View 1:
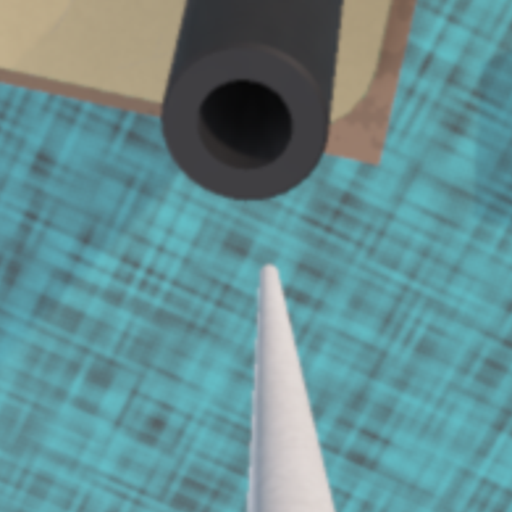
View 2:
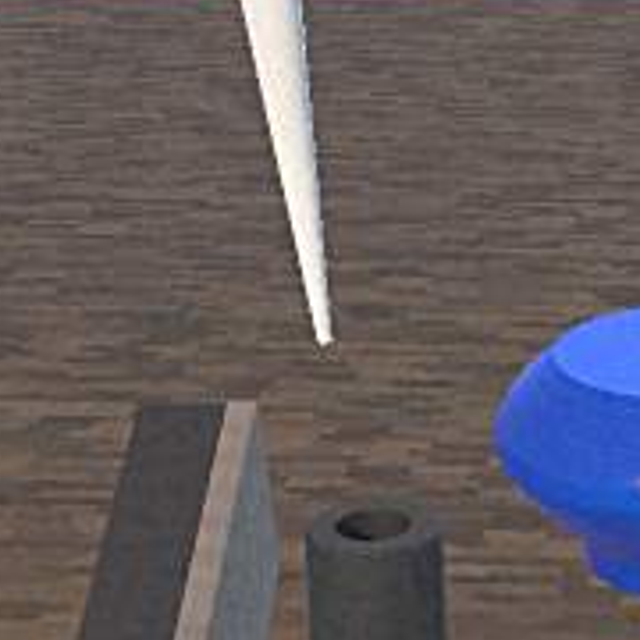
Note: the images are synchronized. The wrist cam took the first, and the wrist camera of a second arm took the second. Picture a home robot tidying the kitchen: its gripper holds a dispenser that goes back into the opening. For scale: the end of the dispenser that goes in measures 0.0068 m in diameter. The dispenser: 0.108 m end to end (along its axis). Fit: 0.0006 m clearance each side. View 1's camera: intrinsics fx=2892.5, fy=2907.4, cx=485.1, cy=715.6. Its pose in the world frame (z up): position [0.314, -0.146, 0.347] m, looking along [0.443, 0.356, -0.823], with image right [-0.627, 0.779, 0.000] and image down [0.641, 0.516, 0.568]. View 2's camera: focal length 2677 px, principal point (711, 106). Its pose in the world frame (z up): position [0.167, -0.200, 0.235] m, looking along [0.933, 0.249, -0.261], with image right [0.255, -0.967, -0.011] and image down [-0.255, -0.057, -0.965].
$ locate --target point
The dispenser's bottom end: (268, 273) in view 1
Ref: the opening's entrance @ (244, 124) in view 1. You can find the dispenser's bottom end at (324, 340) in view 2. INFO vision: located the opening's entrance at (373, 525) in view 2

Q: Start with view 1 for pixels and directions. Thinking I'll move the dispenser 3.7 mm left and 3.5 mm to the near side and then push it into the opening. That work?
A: Not yet. Tilt the dispenser's tail end 5.7° left, pivoting on its tip. Then make that move, and push it straight in.

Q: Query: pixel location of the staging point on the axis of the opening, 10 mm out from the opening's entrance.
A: (236, 175)

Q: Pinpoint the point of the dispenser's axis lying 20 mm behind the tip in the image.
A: (279, 395)

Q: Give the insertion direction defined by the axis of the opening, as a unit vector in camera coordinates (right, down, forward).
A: [0.00, -0.57, 0.82]

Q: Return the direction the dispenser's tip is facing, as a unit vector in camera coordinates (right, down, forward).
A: [-0.10, -0.56, 0.82]

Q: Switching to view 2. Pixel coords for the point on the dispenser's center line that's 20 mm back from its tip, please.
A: (295, 152)

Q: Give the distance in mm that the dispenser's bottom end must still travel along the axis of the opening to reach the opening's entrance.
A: 19.1 mm

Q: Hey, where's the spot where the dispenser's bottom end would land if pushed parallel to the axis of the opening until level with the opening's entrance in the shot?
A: (333, 515)

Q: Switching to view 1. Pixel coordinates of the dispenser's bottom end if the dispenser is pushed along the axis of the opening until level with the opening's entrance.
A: (282, 171)

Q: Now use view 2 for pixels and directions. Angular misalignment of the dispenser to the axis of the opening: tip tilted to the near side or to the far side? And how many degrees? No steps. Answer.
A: 1.8° to the far side

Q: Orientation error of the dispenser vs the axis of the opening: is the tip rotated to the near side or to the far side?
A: Far side
